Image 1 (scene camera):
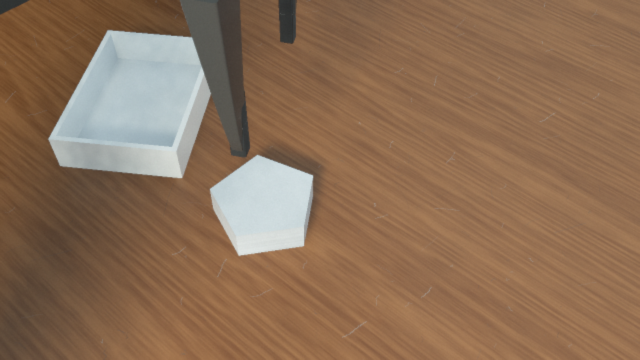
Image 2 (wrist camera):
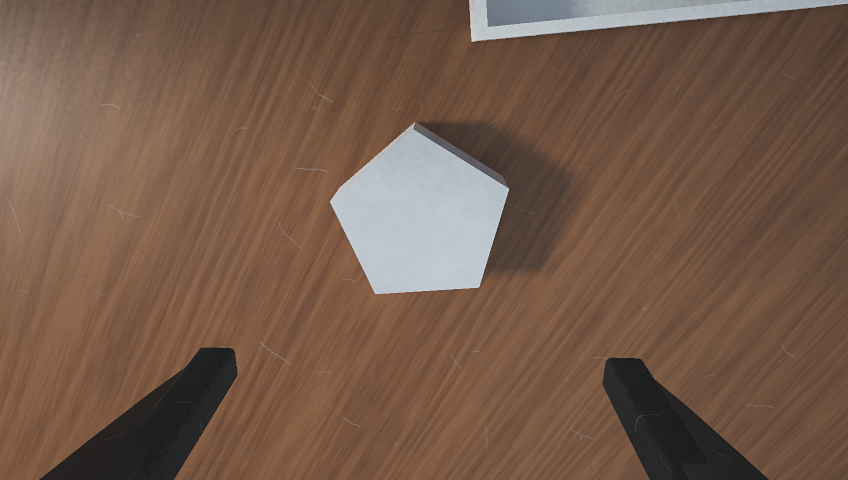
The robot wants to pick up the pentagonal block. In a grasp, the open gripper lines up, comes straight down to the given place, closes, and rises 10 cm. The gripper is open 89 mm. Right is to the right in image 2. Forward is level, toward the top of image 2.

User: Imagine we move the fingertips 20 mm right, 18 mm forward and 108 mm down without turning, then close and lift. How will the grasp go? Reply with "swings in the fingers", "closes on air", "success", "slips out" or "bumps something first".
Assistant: bumps something first

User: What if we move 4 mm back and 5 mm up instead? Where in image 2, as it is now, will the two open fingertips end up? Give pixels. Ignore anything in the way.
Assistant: [232, 389] and [607, 399]

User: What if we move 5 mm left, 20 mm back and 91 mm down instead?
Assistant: [307, 281] and [519, 286]

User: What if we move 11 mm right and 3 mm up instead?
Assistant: [277, 370] and [654, 380]

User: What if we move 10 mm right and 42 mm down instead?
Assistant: [315, 288] and [595, 295]

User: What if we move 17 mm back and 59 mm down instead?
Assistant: [301, 309] and [548, 315]

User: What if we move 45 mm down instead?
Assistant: [287, 283] and [560, 290]

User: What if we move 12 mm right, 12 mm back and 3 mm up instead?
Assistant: [287, 413] and [651, 423]
